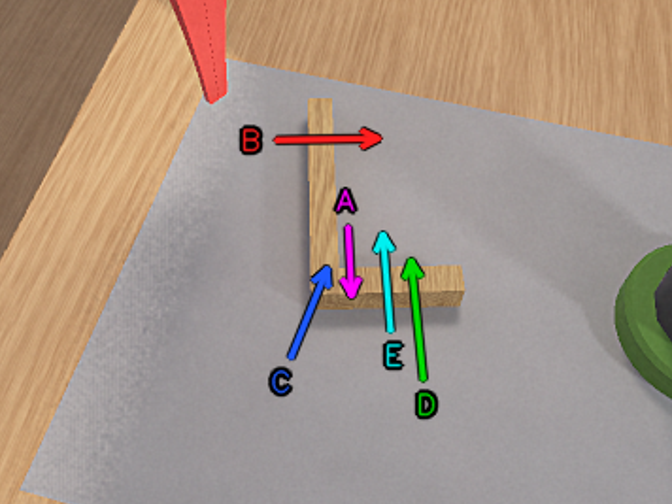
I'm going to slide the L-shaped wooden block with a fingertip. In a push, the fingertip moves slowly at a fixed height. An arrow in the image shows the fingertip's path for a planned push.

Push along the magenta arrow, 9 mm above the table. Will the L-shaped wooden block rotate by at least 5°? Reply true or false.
false
